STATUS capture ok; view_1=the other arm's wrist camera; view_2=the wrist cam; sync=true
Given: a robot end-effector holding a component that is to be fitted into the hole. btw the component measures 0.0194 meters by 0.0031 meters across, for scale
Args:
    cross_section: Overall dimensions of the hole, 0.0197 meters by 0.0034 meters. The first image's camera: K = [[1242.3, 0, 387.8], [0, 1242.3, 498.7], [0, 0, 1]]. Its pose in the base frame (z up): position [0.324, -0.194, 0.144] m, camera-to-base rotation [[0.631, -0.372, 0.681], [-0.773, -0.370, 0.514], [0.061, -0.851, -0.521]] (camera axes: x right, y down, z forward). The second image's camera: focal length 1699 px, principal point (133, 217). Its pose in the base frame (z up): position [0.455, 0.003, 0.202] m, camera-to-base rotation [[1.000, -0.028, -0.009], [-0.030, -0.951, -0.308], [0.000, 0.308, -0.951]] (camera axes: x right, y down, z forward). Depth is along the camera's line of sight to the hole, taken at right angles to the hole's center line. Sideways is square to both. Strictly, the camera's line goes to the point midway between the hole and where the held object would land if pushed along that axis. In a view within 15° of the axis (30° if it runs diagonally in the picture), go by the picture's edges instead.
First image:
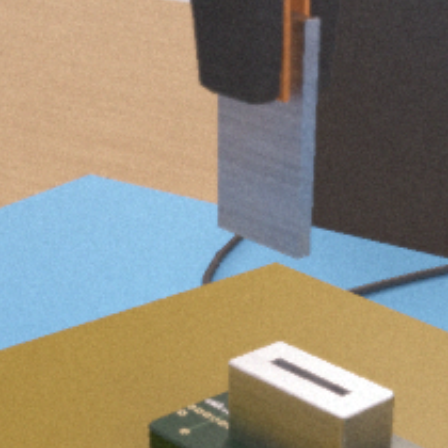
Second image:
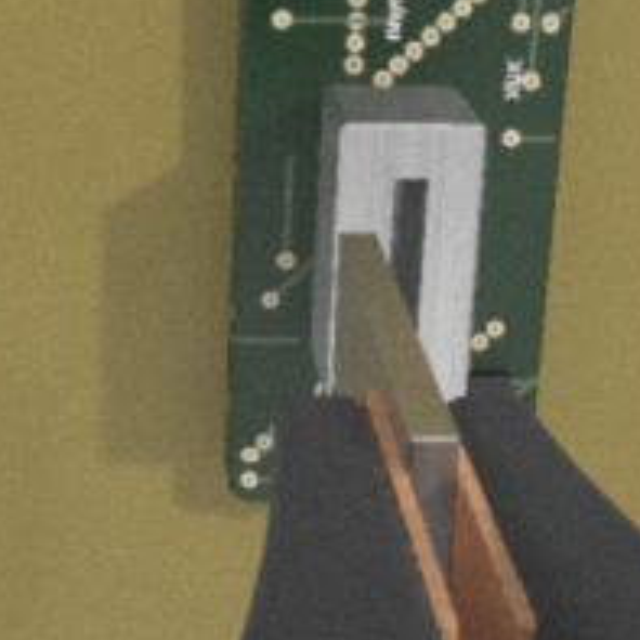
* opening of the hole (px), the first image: (310, 376)
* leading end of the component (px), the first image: (263, 241)
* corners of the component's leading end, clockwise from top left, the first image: (217, 227), (230, 223), (309, 255), (297, 260)
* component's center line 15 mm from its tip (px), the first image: (264, 154)
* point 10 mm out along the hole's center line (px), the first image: (311, 327)
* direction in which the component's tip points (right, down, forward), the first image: [-0.07, 0.85, 0.53]
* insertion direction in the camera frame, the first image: [-0.06, 0.85, 0.52]
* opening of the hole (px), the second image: (405, 273)
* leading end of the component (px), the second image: (351, 340)
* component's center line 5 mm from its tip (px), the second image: (359, 365)
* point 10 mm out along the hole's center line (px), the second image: (421, 309)
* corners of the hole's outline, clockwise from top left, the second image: (394, 178), (428, 179), (415, 365), (382, 364)
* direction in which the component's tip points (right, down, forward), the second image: [0.00, -0.32, 0.95]
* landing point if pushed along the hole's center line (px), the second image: (318, 237)
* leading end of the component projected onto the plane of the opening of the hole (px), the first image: (261, 384)

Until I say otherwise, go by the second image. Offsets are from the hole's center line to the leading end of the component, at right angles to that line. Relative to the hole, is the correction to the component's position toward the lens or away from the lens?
Away from the lens

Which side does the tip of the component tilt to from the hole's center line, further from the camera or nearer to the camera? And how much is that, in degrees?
0.8 deg nearer

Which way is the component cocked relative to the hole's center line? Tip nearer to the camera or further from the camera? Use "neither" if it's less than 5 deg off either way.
neither

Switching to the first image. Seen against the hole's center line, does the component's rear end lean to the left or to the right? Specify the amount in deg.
0.6 deg right
